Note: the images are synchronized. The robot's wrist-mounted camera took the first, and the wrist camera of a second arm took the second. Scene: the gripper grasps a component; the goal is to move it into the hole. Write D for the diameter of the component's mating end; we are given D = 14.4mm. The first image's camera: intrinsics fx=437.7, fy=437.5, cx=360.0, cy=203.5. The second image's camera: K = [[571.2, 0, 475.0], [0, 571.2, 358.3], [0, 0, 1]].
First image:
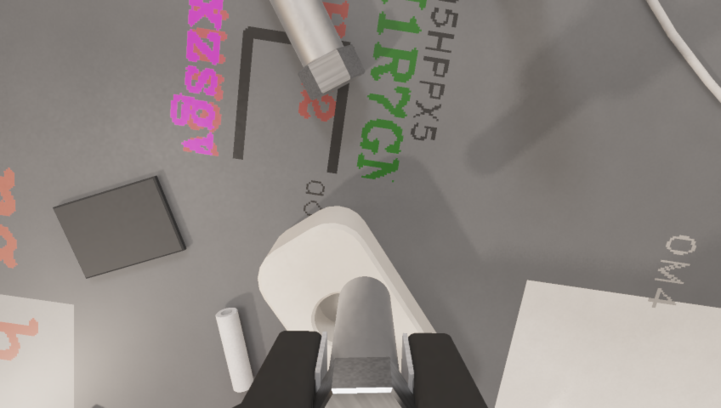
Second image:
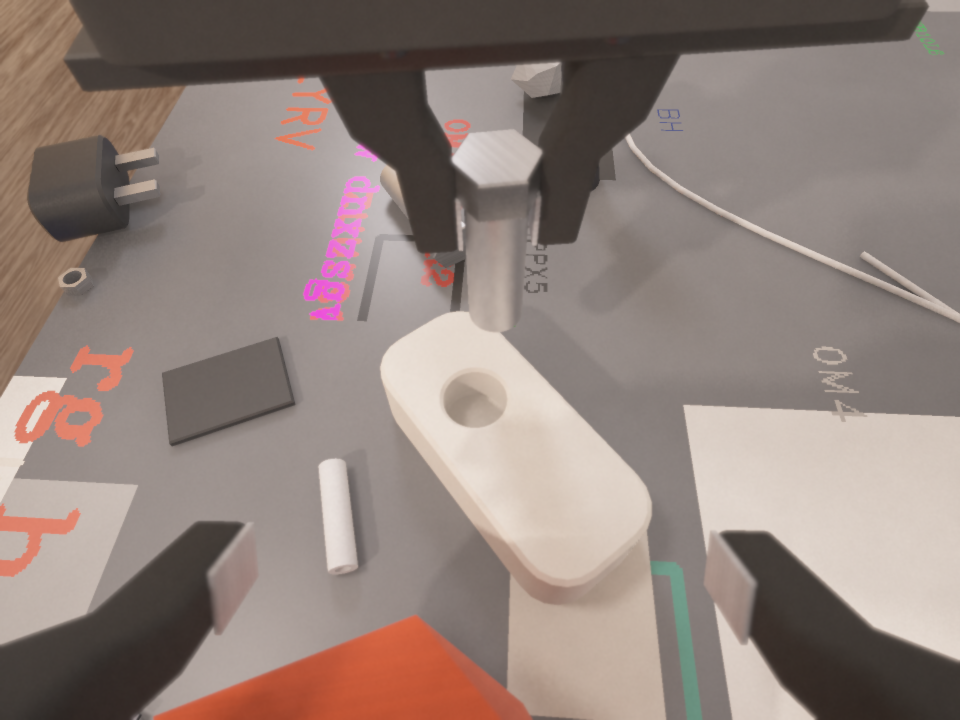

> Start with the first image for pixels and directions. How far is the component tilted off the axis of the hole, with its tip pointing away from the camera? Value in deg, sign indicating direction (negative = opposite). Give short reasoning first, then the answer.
Tip at [364, 300]
30 mm back along its center line: [364, 363]
If it were straight, that would be at [364, 363]
The difference has a component of 0.0 px further from the camera
At about 4.22 px/mm, that's 0.0 / 4.22 = 0.0 mm
Its tail end leans asin(0.0 / 30) = 0° that way
Answer: 0
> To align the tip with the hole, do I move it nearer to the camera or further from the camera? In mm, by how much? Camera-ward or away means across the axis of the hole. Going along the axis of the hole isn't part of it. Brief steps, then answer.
The first image: tip at [364, 300], hole at [342, 320]
The second image: tip at [495, 311], hole at [475, 397]
Let g be the gap along the axis, d the offset away from the first image's camera, and s the offset to the right in the first image
s ≈ 6.3 mm
In the first image it looks -5.9 mm out along the axis: 0.47 g + 0.88 d - 0.04 s = -5.9
In the second image it looks 23.3 mm out along the axis: 0.49 g - 0.87 d - 0.02 s = 23.3
Solving: g = 18.7 mm, d = -16.4 mm
Answer: 16.4 mm further
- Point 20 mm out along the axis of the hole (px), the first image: [338, 354]
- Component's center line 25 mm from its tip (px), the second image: [496, 245]
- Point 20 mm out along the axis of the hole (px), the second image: [473, 358]
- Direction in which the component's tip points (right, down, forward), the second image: [0.02, 0.55, 0.83]
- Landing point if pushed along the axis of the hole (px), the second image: [494, 349]
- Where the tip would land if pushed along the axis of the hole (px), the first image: [364, 274]
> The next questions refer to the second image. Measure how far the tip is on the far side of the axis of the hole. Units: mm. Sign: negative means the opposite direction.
+16.5
